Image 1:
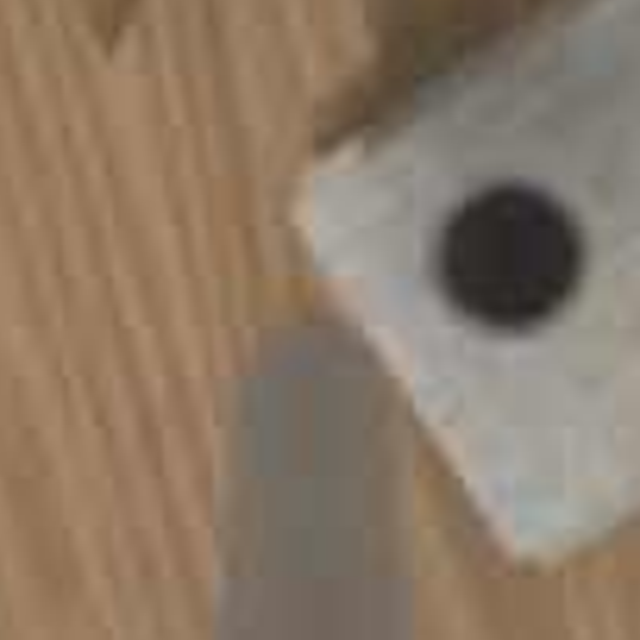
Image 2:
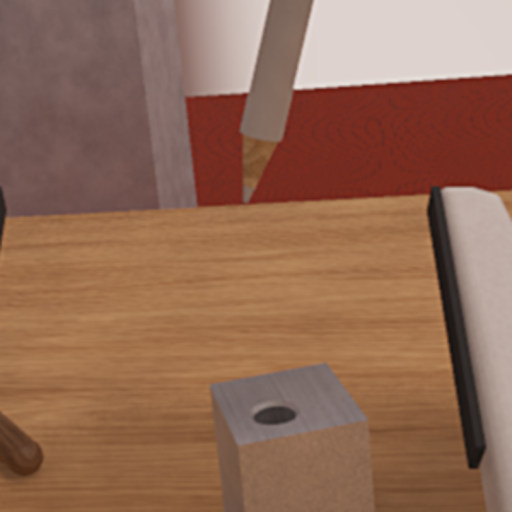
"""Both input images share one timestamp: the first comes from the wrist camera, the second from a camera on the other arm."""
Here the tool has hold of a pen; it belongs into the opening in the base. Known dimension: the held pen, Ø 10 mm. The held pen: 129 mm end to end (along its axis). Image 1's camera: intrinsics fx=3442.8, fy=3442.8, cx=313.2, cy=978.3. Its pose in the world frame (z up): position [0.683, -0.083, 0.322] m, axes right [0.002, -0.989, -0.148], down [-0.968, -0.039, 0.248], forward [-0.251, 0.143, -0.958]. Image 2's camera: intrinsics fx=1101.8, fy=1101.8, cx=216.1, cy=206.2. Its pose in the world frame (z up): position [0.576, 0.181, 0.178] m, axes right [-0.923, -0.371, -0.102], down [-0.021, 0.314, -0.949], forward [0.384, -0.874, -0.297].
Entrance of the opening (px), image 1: (507, 256)
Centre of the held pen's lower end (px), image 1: (313, 306)
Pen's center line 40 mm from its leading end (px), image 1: (313, 557)
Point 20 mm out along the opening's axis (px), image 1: (482, 269)
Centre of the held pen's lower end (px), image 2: (245, 202)
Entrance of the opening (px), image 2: (274, 412)
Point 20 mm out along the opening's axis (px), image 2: (267, 341)
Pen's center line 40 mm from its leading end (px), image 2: (283, 36)
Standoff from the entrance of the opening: 5.9 cm
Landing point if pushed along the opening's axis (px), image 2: (267, 425)
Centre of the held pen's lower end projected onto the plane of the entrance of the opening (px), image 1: (422, 261)
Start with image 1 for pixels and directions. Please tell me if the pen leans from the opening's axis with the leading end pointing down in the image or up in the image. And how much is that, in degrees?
Up, 16°
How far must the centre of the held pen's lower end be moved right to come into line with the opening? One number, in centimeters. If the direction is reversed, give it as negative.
0.7
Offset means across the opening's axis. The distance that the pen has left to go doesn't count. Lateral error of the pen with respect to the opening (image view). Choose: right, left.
Left
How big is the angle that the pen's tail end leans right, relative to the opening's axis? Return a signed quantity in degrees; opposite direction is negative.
8
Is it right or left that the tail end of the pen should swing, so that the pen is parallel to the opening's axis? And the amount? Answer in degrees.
Left, 8°
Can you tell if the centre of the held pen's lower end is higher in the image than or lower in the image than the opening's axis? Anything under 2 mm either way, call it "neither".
neither
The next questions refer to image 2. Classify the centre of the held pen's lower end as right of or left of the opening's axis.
Left
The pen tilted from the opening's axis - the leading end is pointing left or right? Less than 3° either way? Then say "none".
Left
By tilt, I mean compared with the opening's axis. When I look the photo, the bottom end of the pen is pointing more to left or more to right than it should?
left
